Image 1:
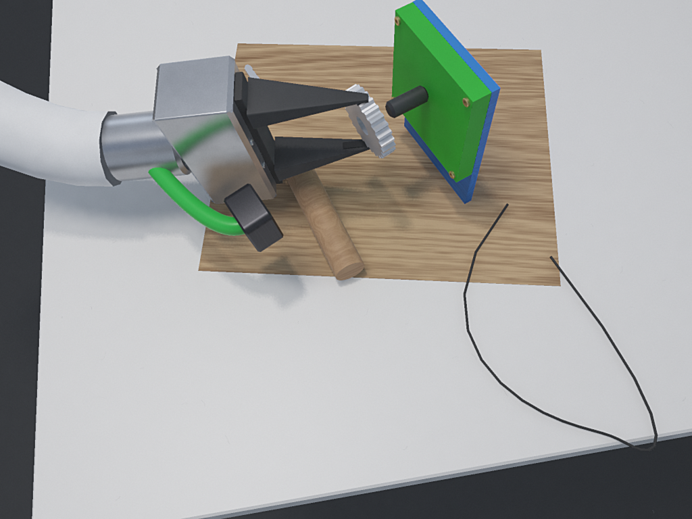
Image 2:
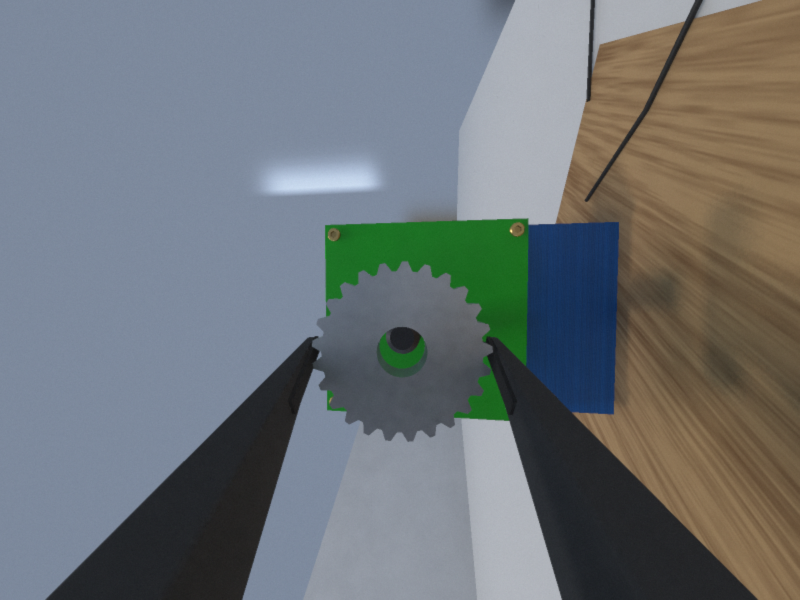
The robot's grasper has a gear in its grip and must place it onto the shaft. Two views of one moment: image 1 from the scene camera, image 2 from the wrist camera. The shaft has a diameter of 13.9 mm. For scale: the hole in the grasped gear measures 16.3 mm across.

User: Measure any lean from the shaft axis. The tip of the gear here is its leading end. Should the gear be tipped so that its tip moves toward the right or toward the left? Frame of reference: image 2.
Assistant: Its tip should move toward the right.
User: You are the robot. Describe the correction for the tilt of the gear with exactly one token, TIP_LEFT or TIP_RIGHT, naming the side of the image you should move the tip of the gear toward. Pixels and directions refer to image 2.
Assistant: TIP_RIGHT
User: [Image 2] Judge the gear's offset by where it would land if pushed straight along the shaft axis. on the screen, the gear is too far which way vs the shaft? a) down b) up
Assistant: a
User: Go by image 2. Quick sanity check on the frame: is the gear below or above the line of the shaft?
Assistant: Below
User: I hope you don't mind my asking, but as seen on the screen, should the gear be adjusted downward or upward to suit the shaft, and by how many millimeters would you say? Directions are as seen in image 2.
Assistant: Upward, 0.9 mm
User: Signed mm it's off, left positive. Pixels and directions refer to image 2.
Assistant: -1.6 mm
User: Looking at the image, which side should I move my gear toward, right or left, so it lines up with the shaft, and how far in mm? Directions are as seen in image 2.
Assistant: Left, 1.6 mm
